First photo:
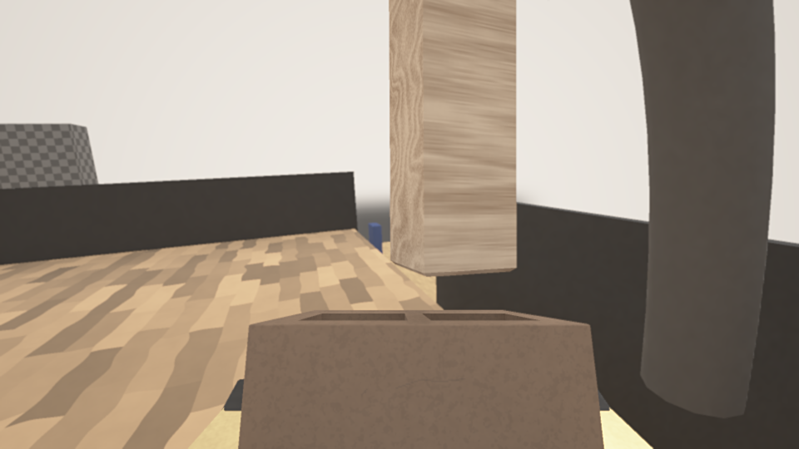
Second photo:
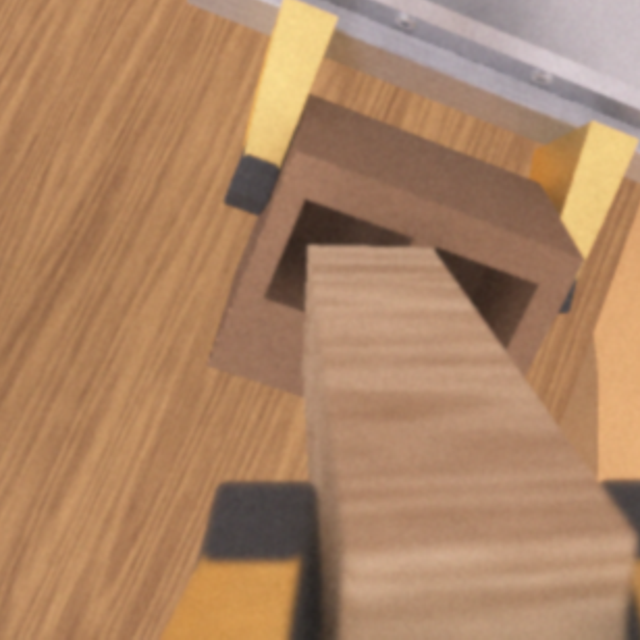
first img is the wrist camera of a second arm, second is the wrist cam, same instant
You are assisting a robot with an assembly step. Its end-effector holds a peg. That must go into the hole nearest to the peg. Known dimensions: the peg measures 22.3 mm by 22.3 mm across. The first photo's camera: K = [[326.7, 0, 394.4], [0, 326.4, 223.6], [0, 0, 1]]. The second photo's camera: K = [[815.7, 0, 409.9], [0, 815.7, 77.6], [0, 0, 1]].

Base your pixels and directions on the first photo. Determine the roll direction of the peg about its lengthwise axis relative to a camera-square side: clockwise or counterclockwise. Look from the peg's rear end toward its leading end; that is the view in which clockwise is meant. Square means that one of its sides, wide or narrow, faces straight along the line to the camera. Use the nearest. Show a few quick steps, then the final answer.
Across its leading end, its midline runs from (408, 269) to (483, 265)
Square to the camera, that would run from (406, 266) to (491, 268)
So it's rolled about 28° counterclockwise
So: counterclockwise
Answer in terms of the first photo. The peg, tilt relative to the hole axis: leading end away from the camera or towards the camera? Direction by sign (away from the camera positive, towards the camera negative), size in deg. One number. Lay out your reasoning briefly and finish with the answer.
If it were straight, the peg would be seen about 94° from end-on
It's seen about 82° from end-on
Its rear end leans 94 - 82 = 12° towards the camera, so its leading end points away from the camera
So: 12
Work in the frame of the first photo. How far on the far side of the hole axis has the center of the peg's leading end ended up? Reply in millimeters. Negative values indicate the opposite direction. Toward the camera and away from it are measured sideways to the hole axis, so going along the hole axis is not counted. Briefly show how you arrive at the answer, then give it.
The first photo: leading end at (447, 267), hole at (473, 316)
The second photo: leading end at (367, 306), hole at (338, 268)
Let g be the gap along the axis, d the offset away from the first photo's camera, and s the offset to the right in the first photo
s ≈ -5.5 mm
In the first photo it looks 11.5 mm out along the axis: 1.0 g + 0.07 d = 11.5
In the second photo it looks 6.5 mm out along the axis: 0.46 g + 0.77 d - 0.45 s = 6.5
Solving: g = 11.6 mm, d = -1.7 mm
So: -1.7
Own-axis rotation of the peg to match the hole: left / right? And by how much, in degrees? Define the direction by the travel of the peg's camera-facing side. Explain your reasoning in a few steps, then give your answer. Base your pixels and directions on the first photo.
Across its leading end, its midline runs from (408, 269) to (483, 265)
Matched to the hole, that would run from (406, 267) to (489, 267)
So it's rolled about 19° right
So: left, 19°
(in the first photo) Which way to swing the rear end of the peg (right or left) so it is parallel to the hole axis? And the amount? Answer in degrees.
left, 2°
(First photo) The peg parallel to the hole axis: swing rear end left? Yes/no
yes
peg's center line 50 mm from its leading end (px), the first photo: (447, 61)
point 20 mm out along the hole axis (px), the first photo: (469, 234)
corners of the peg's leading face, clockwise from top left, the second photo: (313, 249), (425, 251), (418, 361), (307, 361)
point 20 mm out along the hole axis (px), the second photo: (335, 323)
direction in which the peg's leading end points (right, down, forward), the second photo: [-0.15, -0.04, 0.99]
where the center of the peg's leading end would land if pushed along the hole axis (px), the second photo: (366, 275)
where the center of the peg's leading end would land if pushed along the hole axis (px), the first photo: (449, 316)
